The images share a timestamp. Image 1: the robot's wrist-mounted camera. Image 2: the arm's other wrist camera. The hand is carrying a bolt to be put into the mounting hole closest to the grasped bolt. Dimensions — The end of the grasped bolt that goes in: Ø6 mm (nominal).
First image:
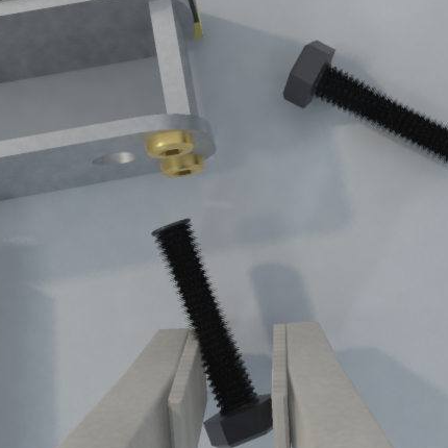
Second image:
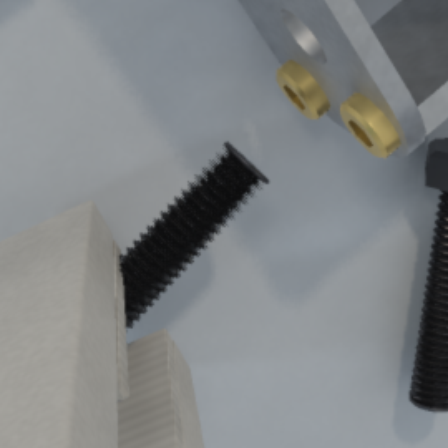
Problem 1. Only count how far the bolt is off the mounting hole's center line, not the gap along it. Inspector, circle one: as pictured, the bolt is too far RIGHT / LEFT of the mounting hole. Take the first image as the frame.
Right

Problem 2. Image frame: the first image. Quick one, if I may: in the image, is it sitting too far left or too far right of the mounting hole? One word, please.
right

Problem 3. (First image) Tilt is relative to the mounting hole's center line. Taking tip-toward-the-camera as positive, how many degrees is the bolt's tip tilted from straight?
4 degrees

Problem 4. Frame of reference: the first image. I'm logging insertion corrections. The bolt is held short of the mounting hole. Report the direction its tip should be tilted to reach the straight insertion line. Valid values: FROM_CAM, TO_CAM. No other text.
FROM_CAM

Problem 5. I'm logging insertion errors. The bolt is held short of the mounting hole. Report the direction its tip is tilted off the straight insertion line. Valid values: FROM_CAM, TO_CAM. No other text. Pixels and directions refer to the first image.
TO_CAM

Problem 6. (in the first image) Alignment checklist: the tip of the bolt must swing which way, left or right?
right

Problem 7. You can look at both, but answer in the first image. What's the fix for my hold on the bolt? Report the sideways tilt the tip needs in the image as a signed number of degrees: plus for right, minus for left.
11°

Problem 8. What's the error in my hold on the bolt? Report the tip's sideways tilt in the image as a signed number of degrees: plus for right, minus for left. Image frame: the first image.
-11°

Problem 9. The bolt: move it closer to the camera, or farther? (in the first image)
Farther
